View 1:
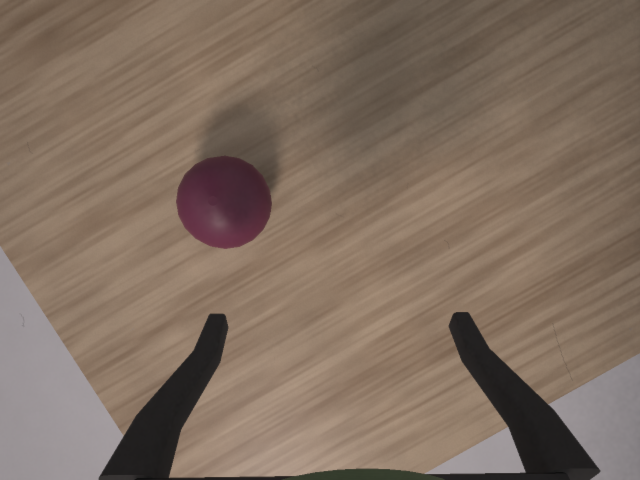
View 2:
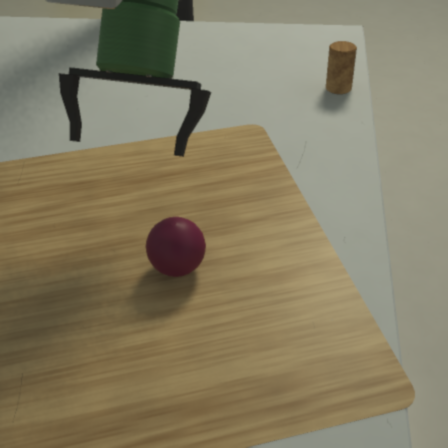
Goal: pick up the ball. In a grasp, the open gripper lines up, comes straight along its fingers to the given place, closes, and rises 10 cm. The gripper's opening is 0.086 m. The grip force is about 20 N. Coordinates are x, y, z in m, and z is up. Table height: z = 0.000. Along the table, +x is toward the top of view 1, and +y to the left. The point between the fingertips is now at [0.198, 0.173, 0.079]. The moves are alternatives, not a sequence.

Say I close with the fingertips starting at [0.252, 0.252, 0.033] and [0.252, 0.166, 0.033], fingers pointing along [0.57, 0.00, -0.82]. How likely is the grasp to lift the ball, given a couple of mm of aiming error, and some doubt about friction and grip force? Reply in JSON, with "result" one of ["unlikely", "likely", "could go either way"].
{"result": "could go either way"}

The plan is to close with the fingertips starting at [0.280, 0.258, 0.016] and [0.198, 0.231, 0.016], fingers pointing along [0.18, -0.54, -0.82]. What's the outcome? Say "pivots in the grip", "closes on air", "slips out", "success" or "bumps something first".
slips out

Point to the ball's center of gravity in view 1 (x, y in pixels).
[225, 202]

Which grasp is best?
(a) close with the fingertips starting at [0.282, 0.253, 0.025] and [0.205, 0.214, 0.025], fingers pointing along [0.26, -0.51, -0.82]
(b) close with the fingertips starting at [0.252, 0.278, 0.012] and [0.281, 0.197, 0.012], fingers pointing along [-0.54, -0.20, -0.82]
(a)

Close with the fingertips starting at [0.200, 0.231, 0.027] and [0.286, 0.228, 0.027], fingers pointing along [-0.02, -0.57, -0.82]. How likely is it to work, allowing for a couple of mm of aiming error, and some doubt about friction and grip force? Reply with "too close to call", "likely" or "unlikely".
likely

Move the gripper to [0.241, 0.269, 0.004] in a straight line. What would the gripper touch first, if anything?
The ball
